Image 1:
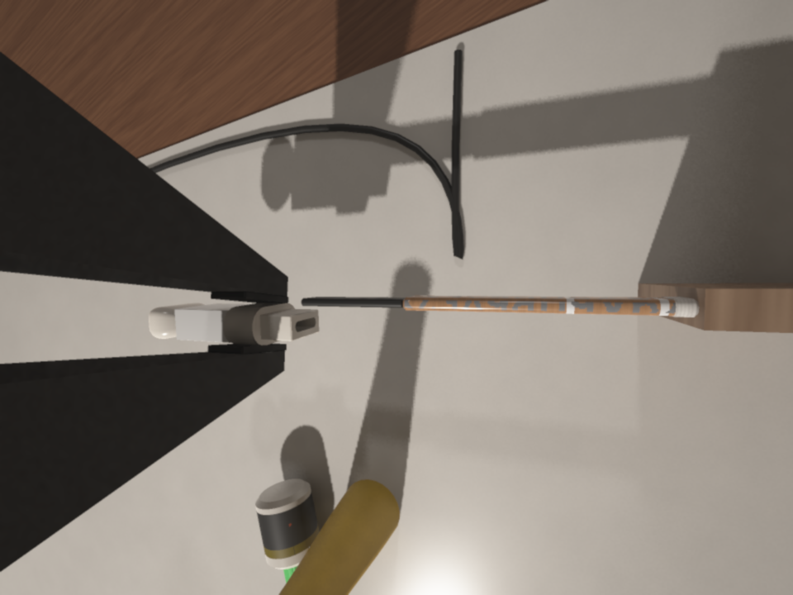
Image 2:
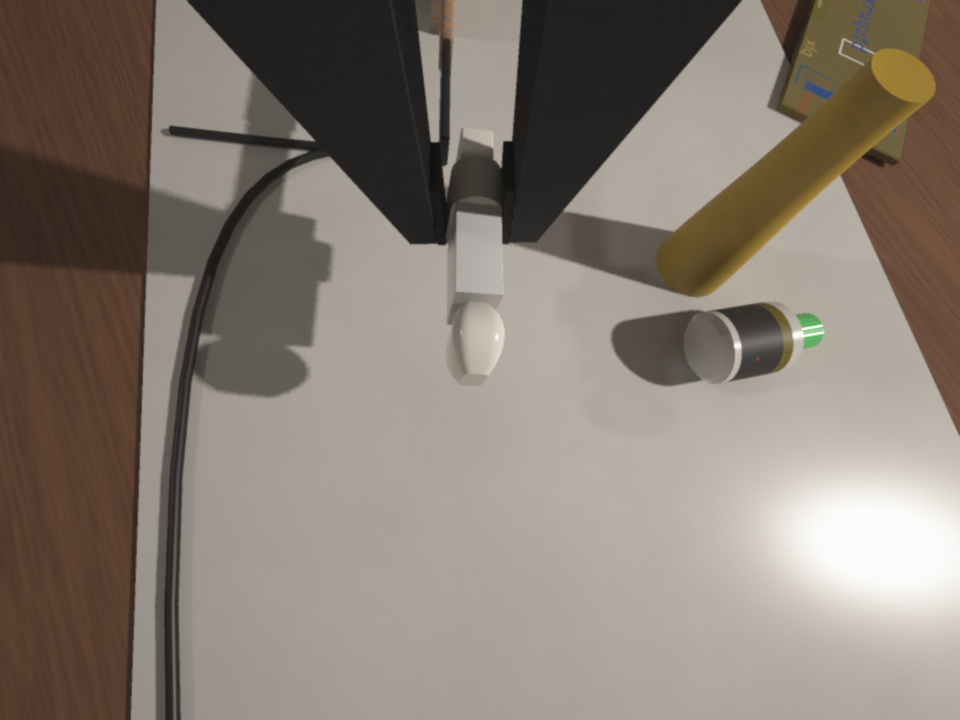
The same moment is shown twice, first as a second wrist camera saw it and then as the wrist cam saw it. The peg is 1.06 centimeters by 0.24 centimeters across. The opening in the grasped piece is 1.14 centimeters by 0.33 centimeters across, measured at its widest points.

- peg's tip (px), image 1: (309, 301)
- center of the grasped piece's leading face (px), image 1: (306, 324)
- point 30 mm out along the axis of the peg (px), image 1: (232, 300)
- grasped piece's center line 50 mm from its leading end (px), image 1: (183, 319)
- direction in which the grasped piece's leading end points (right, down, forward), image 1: [0.94, 0.01, -0.33]
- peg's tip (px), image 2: (443, 153)
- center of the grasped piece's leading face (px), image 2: (472, 152)
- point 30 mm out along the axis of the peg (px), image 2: (441, 258)
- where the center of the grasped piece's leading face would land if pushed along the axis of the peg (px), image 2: (472, 151)
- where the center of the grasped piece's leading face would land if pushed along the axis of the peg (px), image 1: (307, 324)
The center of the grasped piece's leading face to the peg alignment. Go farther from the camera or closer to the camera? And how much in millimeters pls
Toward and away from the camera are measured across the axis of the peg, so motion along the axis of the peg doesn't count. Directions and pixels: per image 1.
farther, 1 mm
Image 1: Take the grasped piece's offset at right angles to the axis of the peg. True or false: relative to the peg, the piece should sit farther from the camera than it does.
True
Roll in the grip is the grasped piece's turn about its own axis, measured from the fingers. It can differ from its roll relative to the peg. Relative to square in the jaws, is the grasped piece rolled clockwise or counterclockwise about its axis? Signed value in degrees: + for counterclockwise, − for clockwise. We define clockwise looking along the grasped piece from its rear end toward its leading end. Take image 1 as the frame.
-9
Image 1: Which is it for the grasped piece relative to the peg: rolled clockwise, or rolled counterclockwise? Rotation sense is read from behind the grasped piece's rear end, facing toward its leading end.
clockwise
